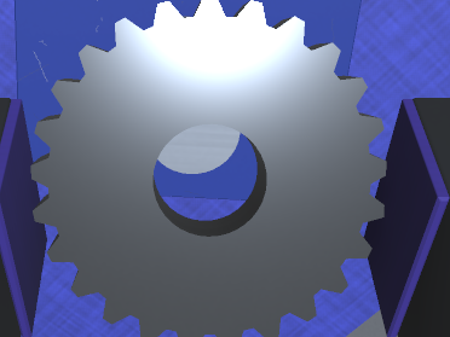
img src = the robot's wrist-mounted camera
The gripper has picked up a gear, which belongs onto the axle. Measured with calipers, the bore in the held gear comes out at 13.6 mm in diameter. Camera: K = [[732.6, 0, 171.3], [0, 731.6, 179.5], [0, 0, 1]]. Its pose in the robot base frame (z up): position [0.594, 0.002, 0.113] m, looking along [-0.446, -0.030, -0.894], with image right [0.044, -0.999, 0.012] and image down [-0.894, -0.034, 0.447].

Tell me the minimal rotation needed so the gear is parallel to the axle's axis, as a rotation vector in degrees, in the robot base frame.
[0, -17, 0]
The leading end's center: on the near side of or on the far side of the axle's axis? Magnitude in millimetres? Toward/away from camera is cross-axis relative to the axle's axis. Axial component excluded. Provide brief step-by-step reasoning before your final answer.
Leading end at [205, 169], axle at [193, 131]
Gap along the axis ≈ 9.0 mm
Pushed straight on, it lands at [202, 142]
Its miss has a component of 11.4 px to the far side
Scale that way ≈ 6.51 px/mm
Offset = 11.4 / 6.51 = 1.8 mm
Answer: 1.8 mm to the far side
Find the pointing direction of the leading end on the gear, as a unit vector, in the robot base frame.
[-0.29, -0.01, -0.96]
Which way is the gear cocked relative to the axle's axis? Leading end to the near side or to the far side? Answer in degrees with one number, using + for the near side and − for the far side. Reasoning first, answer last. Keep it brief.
If it were straight, the gear would be seen about 26° from end-on
It's seen about 9° from end-on
Its rear end leans 26 - 9 = 17° to the near side, so its leading end points to the far side
Answer: -17
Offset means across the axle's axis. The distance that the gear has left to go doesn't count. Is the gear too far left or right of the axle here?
right
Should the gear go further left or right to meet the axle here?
left
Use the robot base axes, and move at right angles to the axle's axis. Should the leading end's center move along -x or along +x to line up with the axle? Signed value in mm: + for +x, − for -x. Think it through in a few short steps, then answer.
Move right ≈ -1.1 mm, along [0.16, -0.99, 0.00]
Move to the far side ≈ -1.8 mm, along [-0.99, -0.16, 0.00]
x: -1.1 × 0.16 + -1.8 × -0.99 = 1.6 mm
Answer: 1.6
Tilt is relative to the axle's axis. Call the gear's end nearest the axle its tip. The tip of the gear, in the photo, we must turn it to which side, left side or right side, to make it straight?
right
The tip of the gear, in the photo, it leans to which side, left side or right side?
left
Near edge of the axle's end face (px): [188, 87]
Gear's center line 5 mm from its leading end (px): [207, 176]
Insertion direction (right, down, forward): [-0.01, -0.45, 0.89]
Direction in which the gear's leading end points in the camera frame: [-0.02, -0.17, 0.99]
